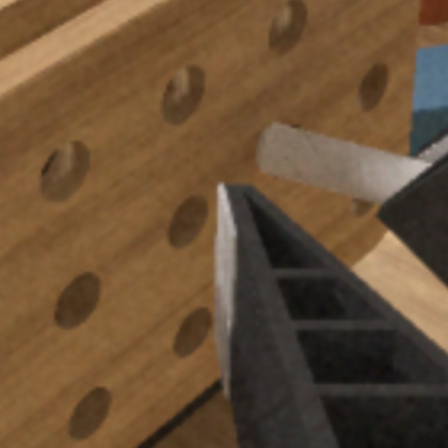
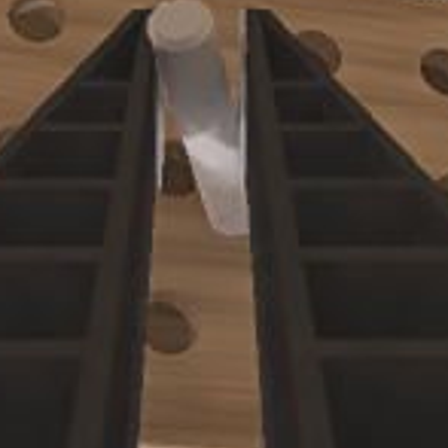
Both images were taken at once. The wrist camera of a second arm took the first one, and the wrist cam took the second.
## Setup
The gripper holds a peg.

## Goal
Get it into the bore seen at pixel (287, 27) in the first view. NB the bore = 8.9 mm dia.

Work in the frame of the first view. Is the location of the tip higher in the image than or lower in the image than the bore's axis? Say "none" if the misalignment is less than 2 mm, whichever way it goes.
Lower
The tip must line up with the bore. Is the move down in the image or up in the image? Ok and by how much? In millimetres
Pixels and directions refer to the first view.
17 mm up
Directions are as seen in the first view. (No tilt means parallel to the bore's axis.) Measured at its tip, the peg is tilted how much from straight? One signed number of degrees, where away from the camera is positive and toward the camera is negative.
-20°
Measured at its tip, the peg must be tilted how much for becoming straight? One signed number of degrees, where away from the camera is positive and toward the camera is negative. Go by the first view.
+20°
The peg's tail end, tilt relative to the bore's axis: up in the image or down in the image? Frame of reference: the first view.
Up
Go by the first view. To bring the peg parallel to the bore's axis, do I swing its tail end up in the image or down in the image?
Down
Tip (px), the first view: (261, 145)
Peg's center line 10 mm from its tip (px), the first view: (328, 163)
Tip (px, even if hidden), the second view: (234, 214)
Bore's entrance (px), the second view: (168, 321)
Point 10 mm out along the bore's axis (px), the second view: (184, 299)
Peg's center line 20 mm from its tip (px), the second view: (214, 144)
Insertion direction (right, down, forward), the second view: [-0.23, 0.53, 0.81]
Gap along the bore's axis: 2 mm
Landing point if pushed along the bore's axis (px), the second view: (230, 220)
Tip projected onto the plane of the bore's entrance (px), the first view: (249, 139)
